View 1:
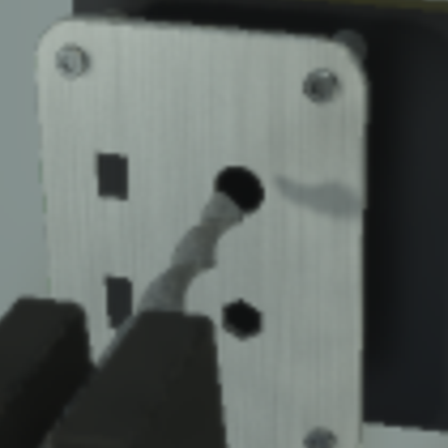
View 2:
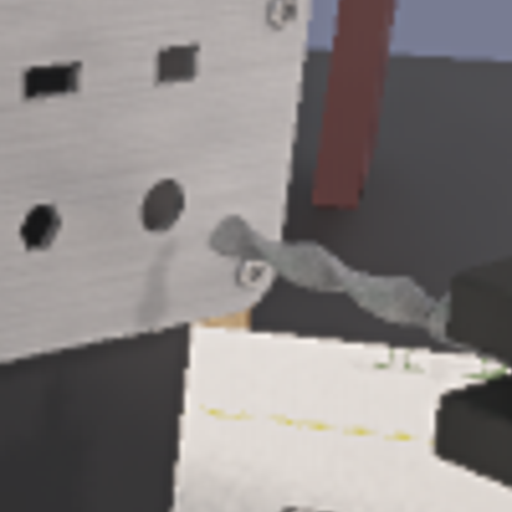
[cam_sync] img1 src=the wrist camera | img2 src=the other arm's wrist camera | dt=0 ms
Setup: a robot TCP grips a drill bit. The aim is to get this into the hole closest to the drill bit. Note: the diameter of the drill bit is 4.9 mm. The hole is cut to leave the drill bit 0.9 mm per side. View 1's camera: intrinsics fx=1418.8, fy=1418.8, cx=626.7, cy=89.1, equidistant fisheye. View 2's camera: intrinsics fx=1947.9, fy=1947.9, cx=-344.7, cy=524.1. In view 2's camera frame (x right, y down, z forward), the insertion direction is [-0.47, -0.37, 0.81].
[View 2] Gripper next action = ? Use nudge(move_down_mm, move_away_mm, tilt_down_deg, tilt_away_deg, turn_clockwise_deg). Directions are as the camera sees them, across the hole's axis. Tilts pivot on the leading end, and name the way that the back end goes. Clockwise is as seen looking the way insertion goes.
nudge(-0.5, -1.9, -1, -2, 0)
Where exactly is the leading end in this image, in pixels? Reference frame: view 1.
(228, 207)
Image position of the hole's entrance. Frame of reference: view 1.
(238, 191)
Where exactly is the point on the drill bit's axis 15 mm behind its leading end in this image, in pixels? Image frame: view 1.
(193, 260)
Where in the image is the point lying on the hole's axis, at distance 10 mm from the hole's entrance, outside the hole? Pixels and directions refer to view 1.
(215, 223)
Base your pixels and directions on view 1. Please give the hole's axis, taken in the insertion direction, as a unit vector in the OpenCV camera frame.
[0.03, -0.32, 0.95]
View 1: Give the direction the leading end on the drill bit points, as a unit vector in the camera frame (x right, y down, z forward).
[0.00, -0.31, 0.95]
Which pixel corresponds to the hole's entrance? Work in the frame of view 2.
(162, 206)
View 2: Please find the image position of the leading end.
(220, 231)
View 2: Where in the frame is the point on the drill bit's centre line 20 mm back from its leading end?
(350, 281)
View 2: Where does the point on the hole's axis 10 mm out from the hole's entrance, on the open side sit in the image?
(220, 226)
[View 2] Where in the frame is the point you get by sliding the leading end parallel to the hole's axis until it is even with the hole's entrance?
(171, 214)
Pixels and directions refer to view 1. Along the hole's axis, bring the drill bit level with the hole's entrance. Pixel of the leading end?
(247, 180)
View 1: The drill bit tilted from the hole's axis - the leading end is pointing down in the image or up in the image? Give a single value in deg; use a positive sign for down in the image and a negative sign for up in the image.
1.0
